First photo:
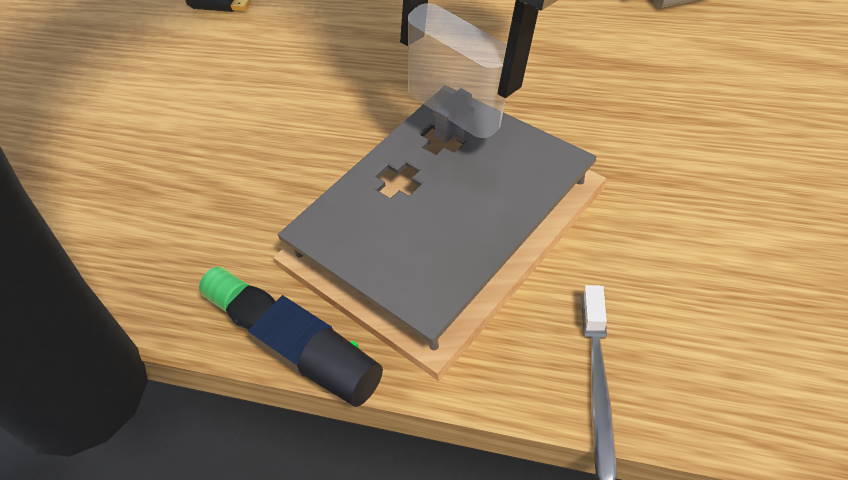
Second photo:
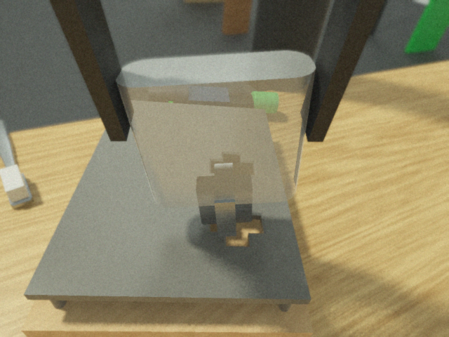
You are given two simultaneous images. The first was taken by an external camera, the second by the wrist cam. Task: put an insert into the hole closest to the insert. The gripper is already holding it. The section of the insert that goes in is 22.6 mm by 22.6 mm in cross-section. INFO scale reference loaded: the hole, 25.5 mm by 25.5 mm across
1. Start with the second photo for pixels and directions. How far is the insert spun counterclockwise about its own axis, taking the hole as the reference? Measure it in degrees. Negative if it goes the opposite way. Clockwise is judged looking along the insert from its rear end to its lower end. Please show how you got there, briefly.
Across its lower end, its midline runs from (203, 218) to (250, 215)
Matched to the hole, that would run from (203, 218) to (250, 215)
So it's rolled about 0°
=> 0
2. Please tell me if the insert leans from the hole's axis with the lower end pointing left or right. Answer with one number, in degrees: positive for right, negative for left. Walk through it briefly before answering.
Lower end at (226, 216)
50 mm back along its center line: (219, 125)
If it were straight, that would be at (240, 125)
The difference has a component of 20.5 px left
At about 2.9 px/mm, that's 20.5 / 2.9 = 7.1 mm
Its rear end leans asin(7.1 / 50) = 8° that way, so its lower end points right
=> 8
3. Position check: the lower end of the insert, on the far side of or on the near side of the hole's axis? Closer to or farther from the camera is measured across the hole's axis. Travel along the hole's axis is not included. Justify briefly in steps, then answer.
The second photo: lower end at (226, 216), hole at (236, 221)
The first photo: lower end at (452, 129), hole at (442, 137)
Let g be the gap along the axis, d the offset away from the second photo's camera, and s the offset to the right in the second photo
s ≈ -5.1 mm
In the second photo it looks 1.4 mm out along the axis: 0.62 g + 0.78 d + 0.02 s = 1.4
In the first photo it looks 3.6 mm out along the axis: 0.72 g - 0.42 d + 0.56 s = 3.6
Solving: g = 6.9 mm, d = -3.6 mm
=> near side
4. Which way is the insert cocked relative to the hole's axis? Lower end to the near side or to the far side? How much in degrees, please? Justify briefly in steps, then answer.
Lower end at (226, 216)
50 mm back along its center line: (219, 125)
If it were straight, that would be at (240, 125)
The difference has a component of 2.2 px to the near side
At about 1.62 px/mm, that's 2.2 / 1.62 = 1.4 mm
Its rear end leans asin(1.4 / 50) = 2° that way, so its lower end points to the far side
=> far side, 2°
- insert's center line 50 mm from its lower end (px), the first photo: (456, 65)
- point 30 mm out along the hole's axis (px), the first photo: (438, 98)
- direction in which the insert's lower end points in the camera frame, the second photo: [0.05, 0.74, 0.67]
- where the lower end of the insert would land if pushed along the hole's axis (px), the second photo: (225, 225)
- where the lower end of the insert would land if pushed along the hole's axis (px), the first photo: (452, 138)
